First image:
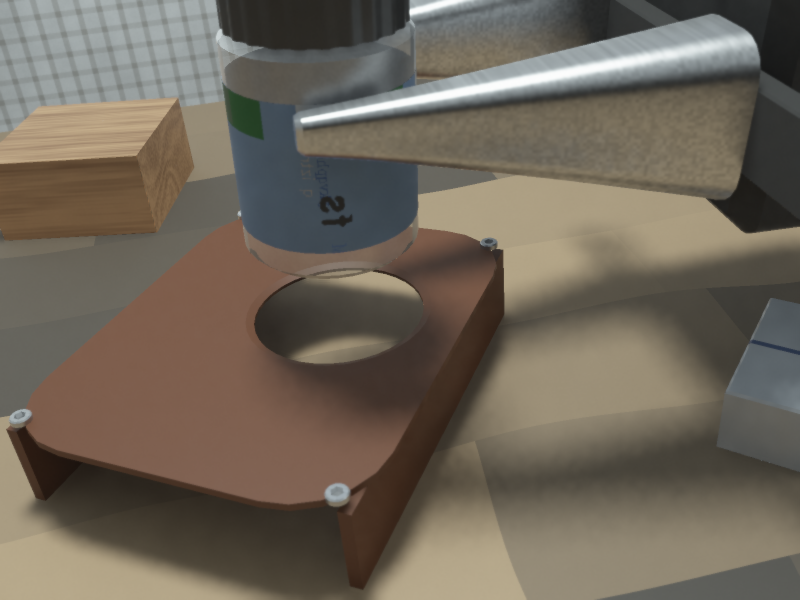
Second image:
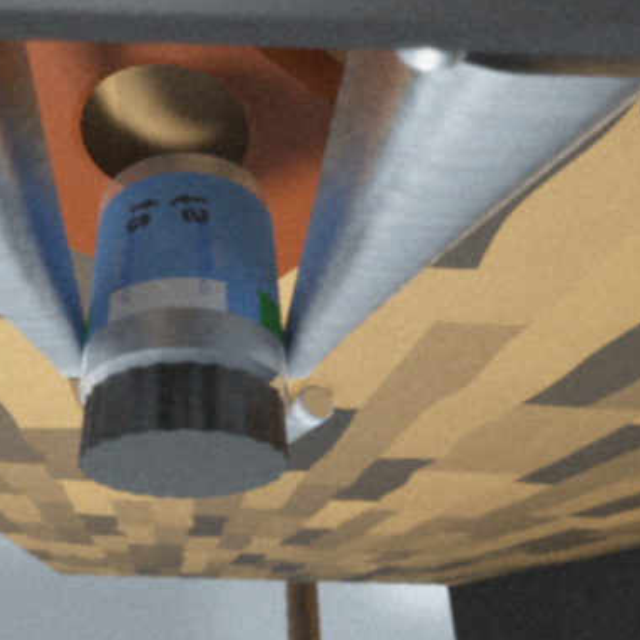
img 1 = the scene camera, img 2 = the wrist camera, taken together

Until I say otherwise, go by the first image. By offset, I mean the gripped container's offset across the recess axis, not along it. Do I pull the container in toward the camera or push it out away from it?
Push it out away from the camera, 6.2 mm.

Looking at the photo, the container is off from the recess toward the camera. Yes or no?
Yes

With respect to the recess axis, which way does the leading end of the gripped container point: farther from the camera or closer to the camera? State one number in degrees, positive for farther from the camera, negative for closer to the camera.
+1

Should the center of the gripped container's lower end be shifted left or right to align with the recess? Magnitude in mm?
1.0 mm left

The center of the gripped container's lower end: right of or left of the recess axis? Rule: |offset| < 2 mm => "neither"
neither

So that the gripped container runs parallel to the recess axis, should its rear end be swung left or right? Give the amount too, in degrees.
3 deg left
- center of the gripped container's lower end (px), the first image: (332, 237)
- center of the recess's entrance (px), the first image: (338, 308)
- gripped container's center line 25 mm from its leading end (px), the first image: (324, 136)
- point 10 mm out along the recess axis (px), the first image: (333, 275)
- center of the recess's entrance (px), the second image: (165, 142)
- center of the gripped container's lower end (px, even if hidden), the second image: (186, 214)
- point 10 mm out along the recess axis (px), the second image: (163, 171)
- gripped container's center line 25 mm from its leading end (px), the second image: (185, 302)
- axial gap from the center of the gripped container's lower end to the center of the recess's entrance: 23.9 mm
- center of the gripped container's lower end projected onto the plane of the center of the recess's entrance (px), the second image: (189, 141)
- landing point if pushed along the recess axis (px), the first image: (344, 321)

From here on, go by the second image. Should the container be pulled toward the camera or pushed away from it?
pushed
